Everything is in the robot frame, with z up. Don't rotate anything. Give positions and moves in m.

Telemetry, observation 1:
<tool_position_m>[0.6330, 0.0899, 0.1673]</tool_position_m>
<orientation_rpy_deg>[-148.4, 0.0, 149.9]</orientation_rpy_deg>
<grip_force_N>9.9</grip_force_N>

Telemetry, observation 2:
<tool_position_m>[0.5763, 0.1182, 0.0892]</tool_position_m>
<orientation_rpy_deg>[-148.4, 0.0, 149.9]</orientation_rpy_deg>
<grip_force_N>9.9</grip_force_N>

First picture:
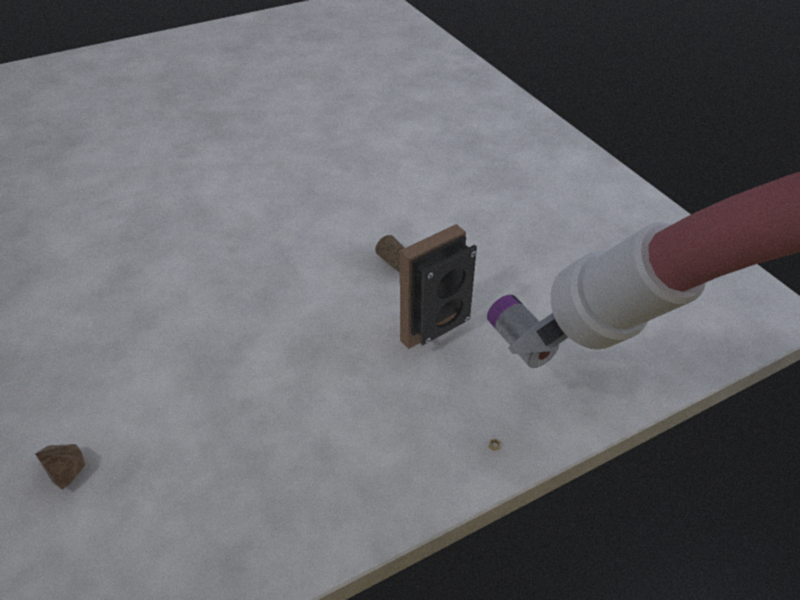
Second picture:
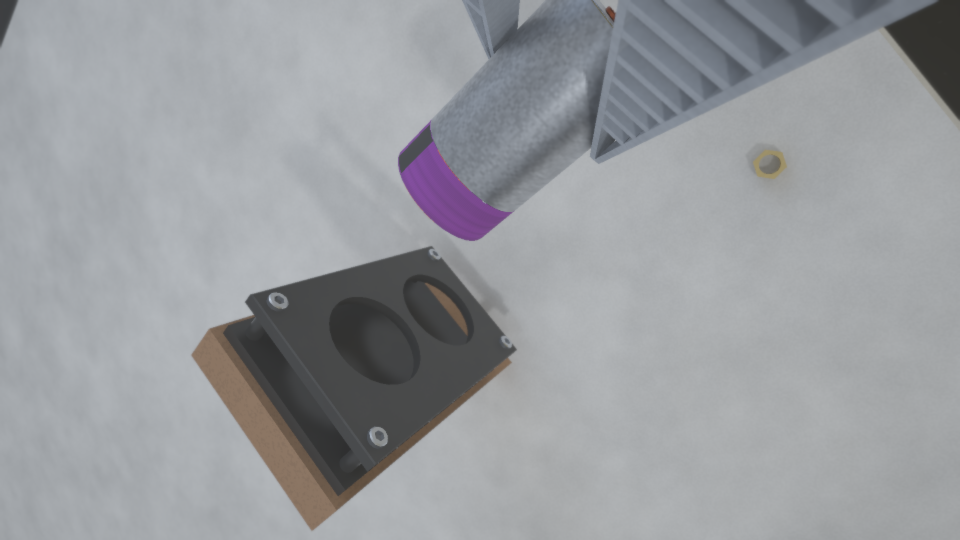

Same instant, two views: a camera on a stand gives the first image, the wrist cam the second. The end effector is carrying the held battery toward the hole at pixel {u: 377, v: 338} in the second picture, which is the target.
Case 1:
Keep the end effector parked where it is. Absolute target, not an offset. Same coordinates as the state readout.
[0.5763, 0.1182, 0.0892]

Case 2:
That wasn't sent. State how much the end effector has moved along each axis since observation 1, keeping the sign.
[-0.0567, 0.0283, -0.0781]
